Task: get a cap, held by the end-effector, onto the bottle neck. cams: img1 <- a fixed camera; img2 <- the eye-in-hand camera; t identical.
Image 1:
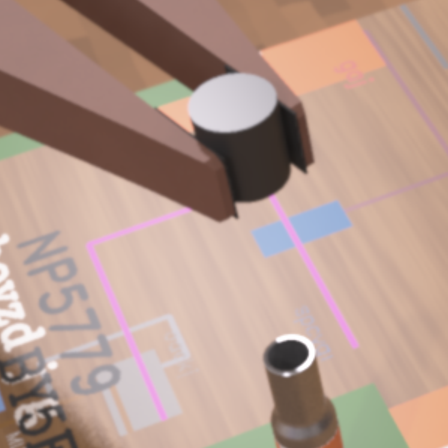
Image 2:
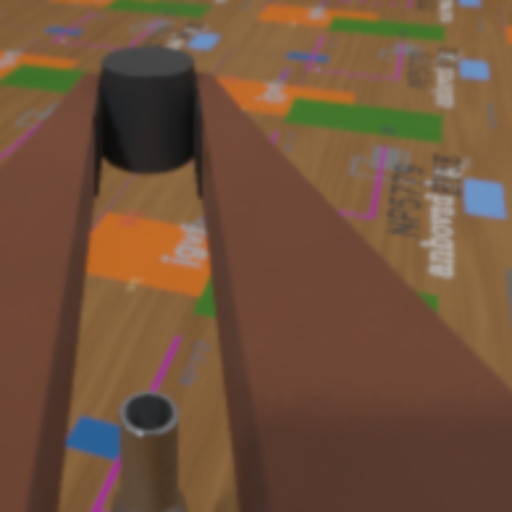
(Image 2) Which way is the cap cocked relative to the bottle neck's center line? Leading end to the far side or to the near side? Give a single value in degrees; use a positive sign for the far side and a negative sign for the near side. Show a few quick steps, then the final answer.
If it were straight, the cap would be seen about 65° from end-on
It's seen about 65° from end-on
Its rear end leans 65 - 65 = 0°
=> 0
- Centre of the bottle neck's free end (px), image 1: [288, 354]
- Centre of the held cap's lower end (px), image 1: [249, 175]
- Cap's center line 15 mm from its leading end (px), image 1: [234, 112]
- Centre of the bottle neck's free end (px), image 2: [148, 411]
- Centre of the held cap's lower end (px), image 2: [148, 154]
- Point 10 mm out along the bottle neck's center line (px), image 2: [148, 364]
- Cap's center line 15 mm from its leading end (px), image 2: [148, 74]
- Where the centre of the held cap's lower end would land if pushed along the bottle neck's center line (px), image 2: [148, 409]
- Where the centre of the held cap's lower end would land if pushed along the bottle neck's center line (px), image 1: [291, 356]
